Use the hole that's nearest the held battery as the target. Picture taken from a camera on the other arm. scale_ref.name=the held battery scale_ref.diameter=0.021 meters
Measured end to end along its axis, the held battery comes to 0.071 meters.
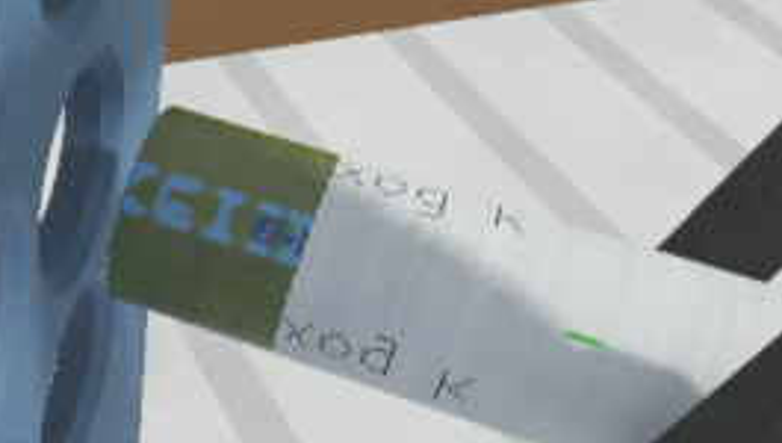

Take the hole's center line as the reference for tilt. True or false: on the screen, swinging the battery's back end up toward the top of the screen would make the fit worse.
False
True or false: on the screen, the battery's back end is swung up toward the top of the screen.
False
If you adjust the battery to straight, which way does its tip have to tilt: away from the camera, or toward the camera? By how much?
Away from the camera, 2 degrees
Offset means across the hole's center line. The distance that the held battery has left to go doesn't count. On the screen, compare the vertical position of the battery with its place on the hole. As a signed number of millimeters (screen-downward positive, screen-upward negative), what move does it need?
-1.8 mm
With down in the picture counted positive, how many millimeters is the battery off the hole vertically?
1.8 mm
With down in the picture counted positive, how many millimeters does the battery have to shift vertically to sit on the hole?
-1.8 mm
